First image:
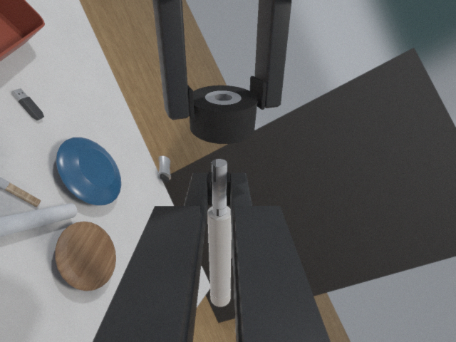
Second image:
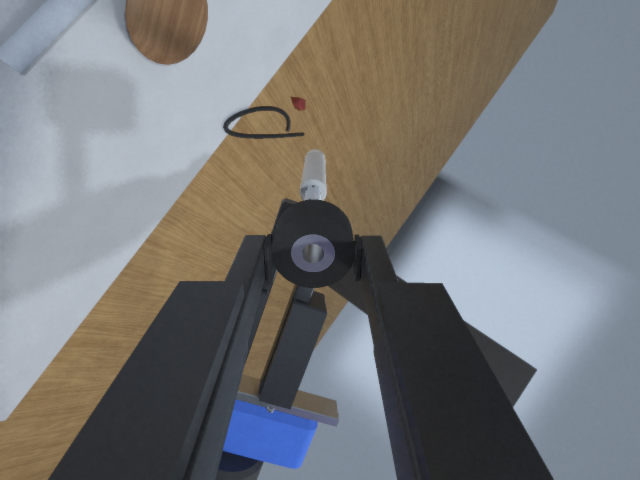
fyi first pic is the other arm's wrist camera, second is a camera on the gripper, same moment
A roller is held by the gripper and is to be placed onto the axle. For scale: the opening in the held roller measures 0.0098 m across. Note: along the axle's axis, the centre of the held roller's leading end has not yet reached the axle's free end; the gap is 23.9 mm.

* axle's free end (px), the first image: [219, 162]
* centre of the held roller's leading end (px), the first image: [222, 128]
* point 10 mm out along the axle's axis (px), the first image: [219, 148]
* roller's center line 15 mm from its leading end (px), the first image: [223, 103]
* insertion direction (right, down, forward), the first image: [0.00, 0.86, 0.51]
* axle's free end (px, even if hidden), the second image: [311, 213]
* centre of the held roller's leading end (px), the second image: [313, 234]
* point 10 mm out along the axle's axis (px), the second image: [311, 220]
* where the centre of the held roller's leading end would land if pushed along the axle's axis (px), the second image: [314, 216]
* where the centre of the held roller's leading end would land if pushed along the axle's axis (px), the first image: [222, 163]

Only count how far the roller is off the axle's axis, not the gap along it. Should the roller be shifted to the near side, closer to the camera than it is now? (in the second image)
Yes

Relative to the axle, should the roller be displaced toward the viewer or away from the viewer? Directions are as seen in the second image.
Toward the viewer

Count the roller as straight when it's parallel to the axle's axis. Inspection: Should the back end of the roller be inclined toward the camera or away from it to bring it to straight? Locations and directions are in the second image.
The back end should be inclined 5° toward the camera.

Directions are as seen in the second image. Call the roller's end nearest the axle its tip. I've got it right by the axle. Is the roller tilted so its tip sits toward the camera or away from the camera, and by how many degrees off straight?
Tip toward the camera, 5°

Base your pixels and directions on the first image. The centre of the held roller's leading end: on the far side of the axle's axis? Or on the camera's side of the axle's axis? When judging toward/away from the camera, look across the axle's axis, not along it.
camera's side

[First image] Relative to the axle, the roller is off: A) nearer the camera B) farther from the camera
A

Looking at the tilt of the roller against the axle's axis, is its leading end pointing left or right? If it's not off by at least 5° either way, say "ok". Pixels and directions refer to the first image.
ok
